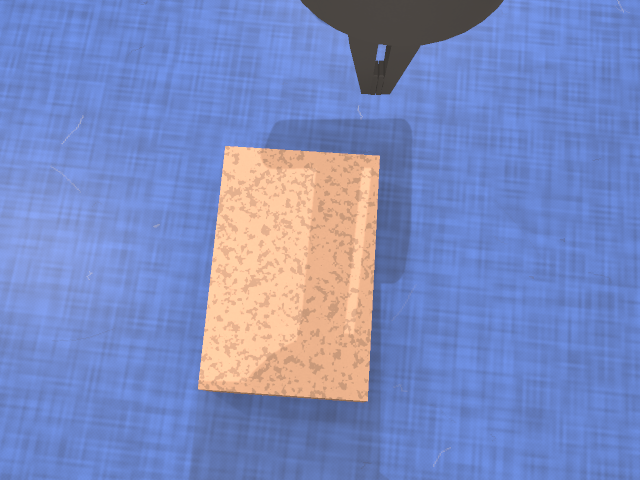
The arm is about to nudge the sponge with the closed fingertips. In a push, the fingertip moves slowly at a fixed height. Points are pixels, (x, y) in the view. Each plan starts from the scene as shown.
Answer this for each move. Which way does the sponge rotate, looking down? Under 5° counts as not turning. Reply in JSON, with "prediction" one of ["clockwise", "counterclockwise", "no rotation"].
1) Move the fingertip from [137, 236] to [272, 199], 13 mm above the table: {"prediction": "clockwise"}
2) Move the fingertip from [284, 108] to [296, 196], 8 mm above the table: {"prediction": "no rotation"}
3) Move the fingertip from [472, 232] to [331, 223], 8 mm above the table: {"prediction": "counterclockwise"}
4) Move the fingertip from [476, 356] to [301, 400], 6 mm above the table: {"prediction": "clockwise"}
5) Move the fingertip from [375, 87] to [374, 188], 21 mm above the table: {"prediction": "clockwise"}
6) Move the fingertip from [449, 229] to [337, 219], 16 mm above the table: {"prediction": "counterclockwise"}
